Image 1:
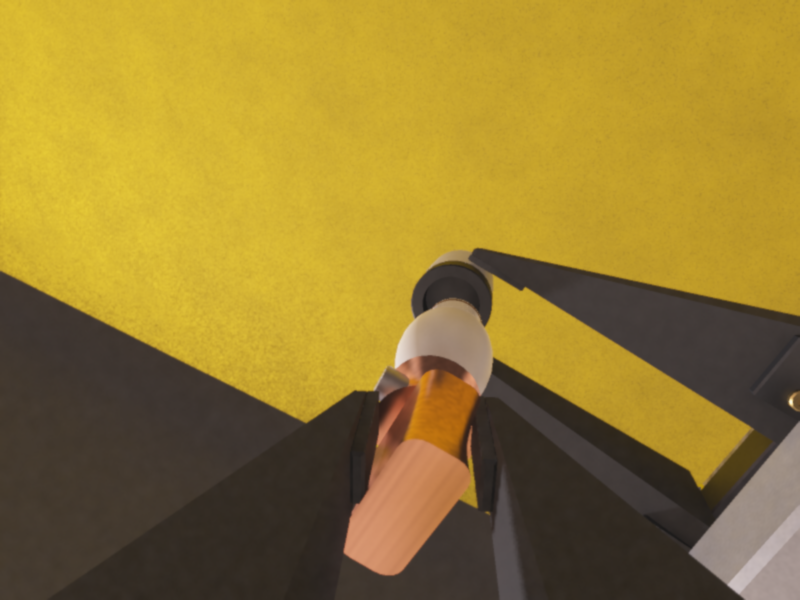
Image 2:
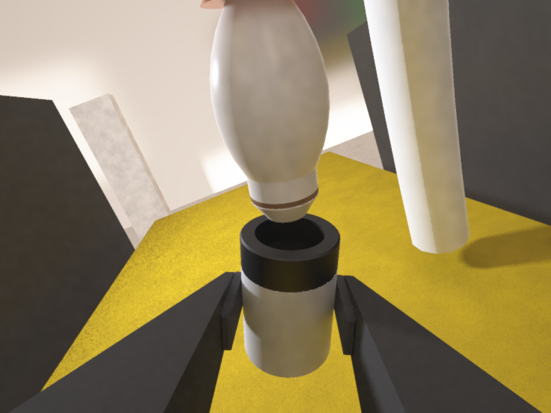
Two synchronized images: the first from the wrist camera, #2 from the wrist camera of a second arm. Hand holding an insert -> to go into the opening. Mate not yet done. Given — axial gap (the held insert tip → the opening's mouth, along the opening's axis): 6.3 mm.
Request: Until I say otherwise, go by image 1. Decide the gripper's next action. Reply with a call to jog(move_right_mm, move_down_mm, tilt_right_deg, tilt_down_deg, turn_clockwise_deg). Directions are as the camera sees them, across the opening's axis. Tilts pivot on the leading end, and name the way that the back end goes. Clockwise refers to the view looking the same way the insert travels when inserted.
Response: jog(-2.1, -1.9, 1, -9, 0)
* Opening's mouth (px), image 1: [450, 304]
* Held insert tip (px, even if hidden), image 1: [456, 317]
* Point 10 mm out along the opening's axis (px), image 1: [447, 313]
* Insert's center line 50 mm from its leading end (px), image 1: [423, 429]
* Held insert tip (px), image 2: [287, 212]
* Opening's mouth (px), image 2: [289, 231]
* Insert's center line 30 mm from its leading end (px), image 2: [265, 62]
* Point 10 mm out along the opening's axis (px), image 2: [290, 191]
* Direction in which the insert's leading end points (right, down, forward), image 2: [0.14, 0.89, 0.44]
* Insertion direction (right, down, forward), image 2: [-0.01, 0.92, 0.40]
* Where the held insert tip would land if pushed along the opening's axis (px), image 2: [286, 237]
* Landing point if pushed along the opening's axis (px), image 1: [458, 311]

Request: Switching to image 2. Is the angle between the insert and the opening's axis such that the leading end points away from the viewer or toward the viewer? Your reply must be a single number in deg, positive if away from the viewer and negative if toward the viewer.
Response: 3
